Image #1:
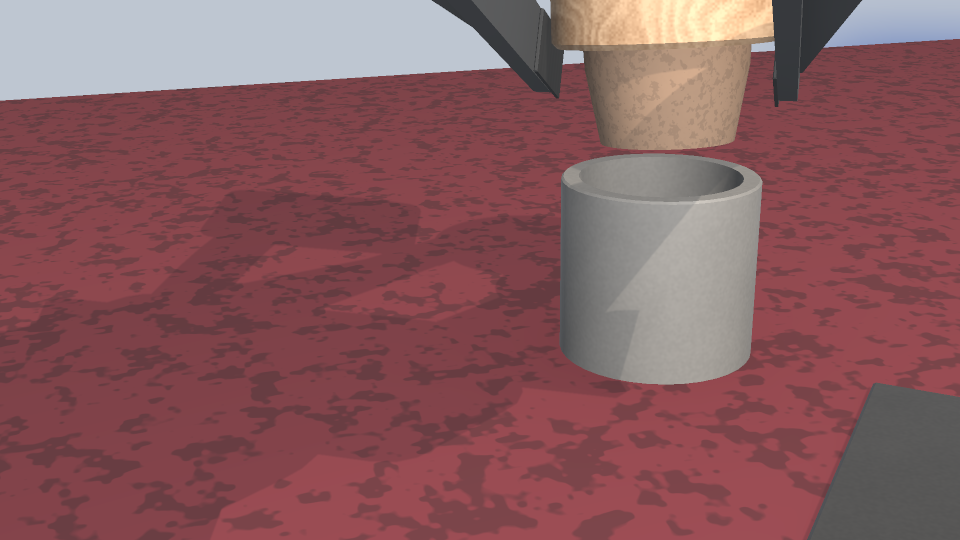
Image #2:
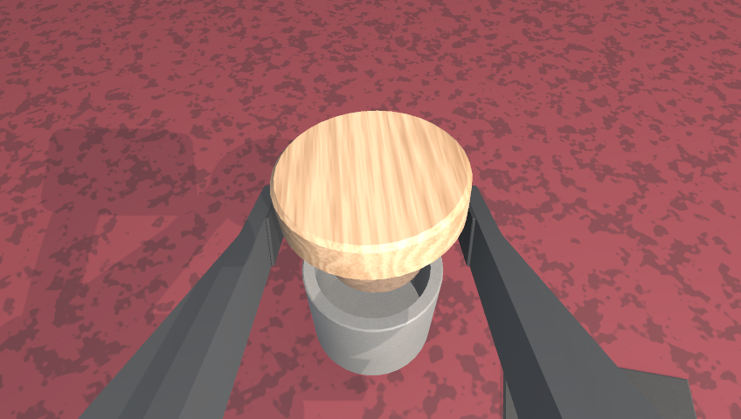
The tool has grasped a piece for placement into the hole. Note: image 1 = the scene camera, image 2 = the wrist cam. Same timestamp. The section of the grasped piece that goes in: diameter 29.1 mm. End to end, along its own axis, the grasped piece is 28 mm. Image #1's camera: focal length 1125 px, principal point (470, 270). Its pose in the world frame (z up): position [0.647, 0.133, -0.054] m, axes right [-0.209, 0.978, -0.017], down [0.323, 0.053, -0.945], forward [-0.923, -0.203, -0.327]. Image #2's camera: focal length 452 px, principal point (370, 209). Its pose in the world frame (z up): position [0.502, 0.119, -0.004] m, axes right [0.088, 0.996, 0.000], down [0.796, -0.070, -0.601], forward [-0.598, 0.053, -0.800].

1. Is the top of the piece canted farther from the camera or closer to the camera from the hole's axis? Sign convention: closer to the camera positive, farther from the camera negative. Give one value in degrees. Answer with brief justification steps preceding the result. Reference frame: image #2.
If it were straight, the piece would be seen about 32° from end-on
It's seen about 37° from end-on
Its top leans 37 - 32 = 5° farther from the camera, so its lower end points closer to the camera
Answer: -5
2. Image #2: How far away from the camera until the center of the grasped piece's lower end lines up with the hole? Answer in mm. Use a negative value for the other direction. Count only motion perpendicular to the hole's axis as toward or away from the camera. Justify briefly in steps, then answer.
Image #2: lower end at (376, 250), hole at (372, 263)
Image #1: lower end at (666, 140), hole at (660, 175)
Let g be the gap along the axis, d the offset away from image #2's camera, and s the offset to the right in image #2
s ≈ 0.9 mm
In image #2 it looks 3.2 mm out along the axis: 0.5 g + 0.87 d - 0.01 s = 3.2
In image #1 it looks 6.3 mm out along the axis: 0.97 g + 0.24 d - 0.04 s = 6.3
Solving: g = 6.6 mm, d = -0.1 mm
Answer: +0.1
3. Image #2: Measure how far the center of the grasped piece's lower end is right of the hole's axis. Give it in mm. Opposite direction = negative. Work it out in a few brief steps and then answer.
Lower end at (376, 250), hole at (372, 263)
Gap along the axis ≈ 6.6 mm
Pushed straight in, it lands at (376, 263)
Its miss has a component of 3.5 px right
Scale that way ≈ 3.87 px/mm
Offset = 3.5 / 3.87 = 0.9 mm
Answer: +0.9
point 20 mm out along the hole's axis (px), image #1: (664, 66)
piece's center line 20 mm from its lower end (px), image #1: (666, 28)
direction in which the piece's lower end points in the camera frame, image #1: [0.05, 0.97, 0.23]
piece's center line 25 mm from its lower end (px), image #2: (370, 177)
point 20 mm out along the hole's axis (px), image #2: (372, 218)
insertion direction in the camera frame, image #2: [0.00, 0.60, 0.80]
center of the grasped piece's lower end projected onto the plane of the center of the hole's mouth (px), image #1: (665, 176)
